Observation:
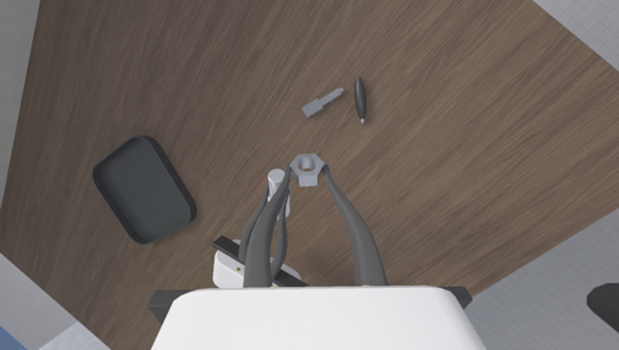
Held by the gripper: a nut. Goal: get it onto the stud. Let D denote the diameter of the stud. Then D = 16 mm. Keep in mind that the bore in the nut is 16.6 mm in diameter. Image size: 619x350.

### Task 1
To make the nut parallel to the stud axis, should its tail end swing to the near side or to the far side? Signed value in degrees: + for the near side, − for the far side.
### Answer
+4
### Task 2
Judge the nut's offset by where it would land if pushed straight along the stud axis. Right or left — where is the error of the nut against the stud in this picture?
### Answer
Right
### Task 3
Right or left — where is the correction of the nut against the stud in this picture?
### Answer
Left
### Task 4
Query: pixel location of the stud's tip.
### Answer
[276, 175]
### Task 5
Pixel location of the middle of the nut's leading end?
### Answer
[307, 175]
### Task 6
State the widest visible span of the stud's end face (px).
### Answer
17 px
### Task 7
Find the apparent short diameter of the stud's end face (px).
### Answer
13 px
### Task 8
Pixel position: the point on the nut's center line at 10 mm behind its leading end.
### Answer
[307, 167]
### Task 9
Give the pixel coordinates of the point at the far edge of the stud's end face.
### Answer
[277, 168]
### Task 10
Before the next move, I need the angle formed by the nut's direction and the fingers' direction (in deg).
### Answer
75 degrees
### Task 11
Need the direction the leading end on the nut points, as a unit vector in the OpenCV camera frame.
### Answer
[0.02, 0.66, 0.75]
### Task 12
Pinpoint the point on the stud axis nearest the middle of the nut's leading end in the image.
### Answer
[276, 174]
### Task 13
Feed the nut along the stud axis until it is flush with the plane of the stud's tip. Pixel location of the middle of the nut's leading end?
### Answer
[307, 176]
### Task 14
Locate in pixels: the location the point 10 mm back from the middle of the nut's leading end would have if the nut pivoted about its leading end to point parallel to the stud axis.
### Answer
[308, 167]
